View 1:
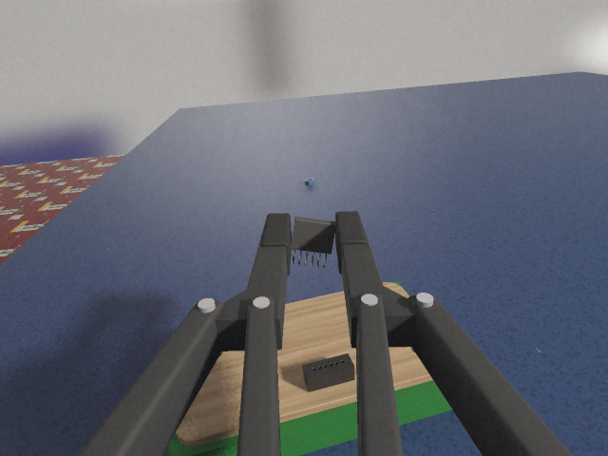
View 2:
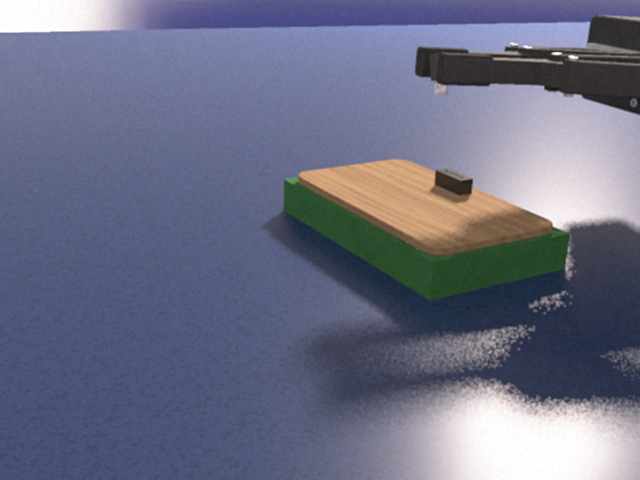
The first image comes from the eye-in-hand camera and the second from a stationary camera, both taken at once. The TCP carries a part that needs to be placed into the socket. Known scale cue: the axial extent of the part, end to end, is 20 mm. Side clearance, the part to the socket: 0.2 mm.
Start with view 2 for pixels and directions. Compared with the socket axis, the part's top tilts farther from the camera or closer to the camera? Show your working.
If it were straight, the part would be seen about 79° from end-on
It's seen about 89° from end-on
Its top leans 89 - 79 = 10° farther from the camera, so its lower end points closer to the camera
Answer: farther
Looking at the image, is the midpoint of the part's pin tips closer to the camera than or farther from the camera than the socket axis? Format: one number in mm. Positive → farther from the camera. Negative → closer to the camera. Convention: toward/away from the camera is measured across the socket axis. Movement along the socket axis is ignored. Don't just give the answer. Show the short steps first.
View 2: lower end at (441, 95), socket at (454, 174)
View 1: lower end at (308, 265), socket at (328, 365)
Let g be the gap along the axis, d the offset away from view 2's camera, and s the offset to the right in view 2
s ≈ -9.4 mm
In view 2 it looks 37.6 mm out along the axis: 0.96 g + 0.28 d = 37.6
In view 1 it looks -5.0 mm across the axis (right is positive): 0.91 d - 0.42 s = -5.0
Solving: g = 42.0 mm, d = -9.8 mm
Answer: -9.8
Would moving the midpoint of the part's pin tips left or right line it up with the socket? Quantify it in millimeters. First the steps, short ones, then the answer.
Lower end at (441, 95), socket at (454, 174)
Gap along the axis ≈ 42.0 mm
Pushed straight in, it lands at (434, 178)
Its miss has a component of 18.8 px left
Scale that way ≈ 2.0 px/mm
Offset = 18.8 / 2.0 = 9.4 mm
Answer: right, 9.4 mm
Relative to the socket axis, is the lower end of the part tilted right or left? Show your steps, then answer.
Lower end at (441, 95)
10 mm back along its center line: (440, 74)
If it were straight, that would be at (443, 74)
The difference has a component of 2.8 px left
At about 2.09 px/mm, that's 2.8 / 2.09 = 1.3 mm
Its top leans asin(1.3 / 10) = 7° that way, so its lower end points right
Answer: right
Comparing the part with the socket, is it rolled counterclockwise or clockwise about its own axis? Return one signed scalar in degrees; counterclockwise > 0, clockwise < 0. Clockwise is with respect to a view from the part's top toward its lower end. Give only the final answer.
-15
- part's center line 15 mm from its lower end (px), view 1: (313, 231)
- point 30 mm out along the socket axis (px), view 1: (323, 307)
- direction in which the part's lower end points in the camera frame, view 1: [-0.14, 0.91, 0.39]
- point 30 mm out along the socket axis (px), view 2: (459, 116)
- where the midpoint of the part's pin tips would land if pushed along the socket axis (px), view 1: (315, 345)
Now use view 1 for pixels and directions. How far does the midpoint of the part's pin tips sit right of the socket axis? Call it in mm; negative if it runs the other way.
-4.8
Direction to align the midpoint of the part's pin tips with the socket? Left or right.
right
